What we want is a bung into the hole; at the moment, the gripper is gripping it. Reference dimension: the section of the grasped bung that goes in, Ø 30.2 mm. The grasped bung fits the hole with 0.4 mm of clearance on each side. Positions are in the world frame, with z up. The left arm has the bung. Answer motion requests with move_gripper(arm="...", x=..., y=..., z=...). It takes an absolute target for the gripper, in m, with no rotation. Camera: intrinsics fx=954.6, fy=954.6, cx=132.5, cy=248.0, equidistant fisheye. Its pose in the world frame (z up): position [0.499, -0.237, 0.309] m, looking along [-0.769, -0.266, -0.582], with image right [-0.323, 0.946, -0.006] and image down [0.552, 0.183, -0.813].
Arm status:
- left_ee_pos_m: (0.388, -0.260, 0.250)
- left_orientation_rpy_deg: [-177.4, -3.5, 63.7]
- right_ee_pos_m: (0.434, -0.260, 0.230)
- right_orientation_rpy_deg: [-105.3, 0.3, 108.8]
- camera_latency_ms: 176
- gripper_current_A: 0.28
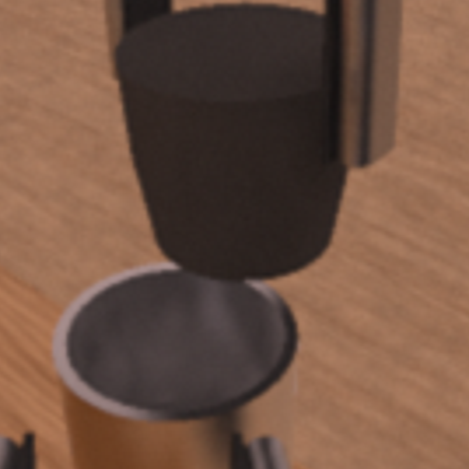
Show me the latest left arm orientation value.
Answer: [-177.4, -3.5, 63.7]

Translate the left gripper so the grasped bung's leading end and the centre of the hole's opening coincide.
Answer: move_gripper(arm="left", x=0.401, y=-0.266, z=0.239)
